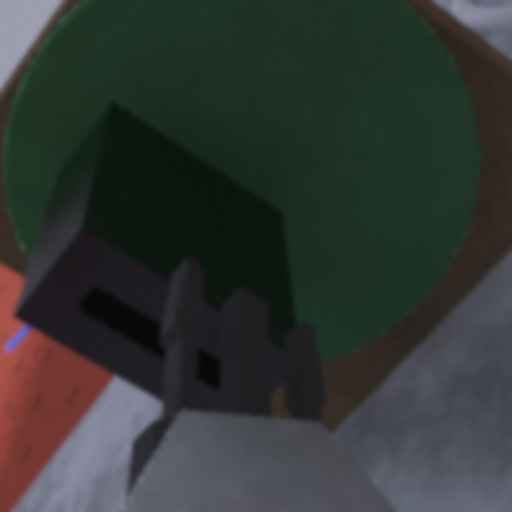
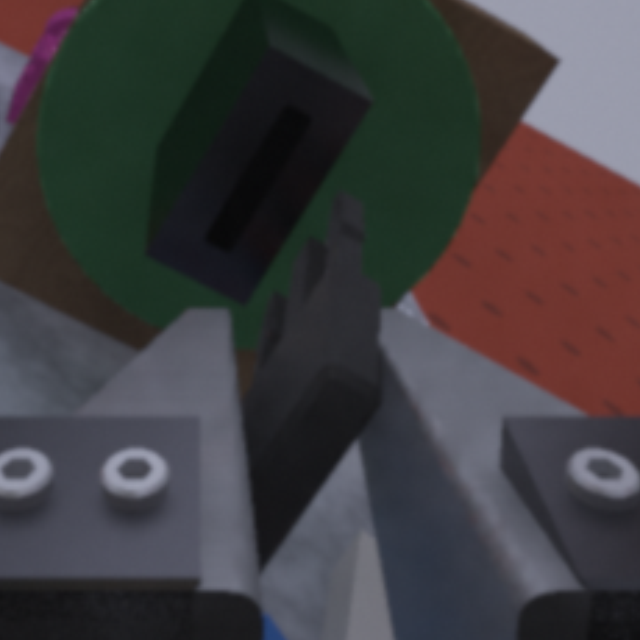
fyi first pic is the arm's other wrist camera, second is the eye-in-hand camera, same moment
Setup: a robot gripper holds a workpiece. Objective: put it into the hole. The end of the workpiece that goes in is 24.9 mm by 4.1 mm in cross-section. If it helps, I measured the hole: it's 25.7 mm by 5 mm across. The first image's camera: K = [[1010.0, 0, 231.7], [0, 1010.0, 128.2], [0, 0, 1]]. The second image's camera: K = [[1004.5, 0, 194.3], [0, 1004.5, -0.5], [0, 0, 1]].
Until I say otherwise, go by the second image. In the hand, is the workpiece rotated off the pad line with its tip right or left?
right

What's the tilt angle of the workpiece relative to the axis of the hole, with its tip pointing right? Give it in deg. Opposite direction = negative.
9.5

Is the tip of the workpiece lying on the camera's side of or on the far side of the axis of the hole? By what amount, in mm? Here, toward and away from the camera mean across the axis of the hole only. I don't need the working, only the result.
far side, 13.1 mm

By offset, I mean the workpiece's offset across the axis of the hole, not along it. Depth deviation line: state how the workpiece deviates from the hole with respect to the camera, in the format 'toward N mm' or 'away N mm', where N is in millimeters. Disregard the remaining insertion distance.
away 13.1 mm

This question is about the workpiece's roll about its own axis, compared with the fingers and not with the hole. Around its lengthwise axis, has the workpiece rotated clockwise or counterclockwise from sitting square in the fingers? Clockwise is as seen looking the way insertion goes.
clockwise
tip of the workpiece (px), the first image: x=245, y=301
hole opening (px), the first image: x=158, y=340
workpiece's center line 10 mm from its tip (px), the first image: x=245, y=353
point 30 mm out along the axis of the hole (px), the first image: x=145, y=490
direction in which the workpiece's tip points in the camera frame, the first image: [0.01, -0.55, 0.83]
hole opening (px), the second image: x=257, y=180
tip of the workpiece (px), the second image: x=314, y=253
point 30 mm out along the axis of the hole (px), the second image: x=272, y=274
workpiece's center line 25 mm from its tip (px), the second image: x=303, y=340
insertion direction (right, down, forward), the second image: [0.00, -0.21, 0.98]
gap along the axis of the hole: 1.3 mm
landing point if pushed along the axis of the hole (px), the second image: x=313, y=249
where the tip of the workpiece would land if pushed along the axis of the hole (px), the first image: x=244, y=296
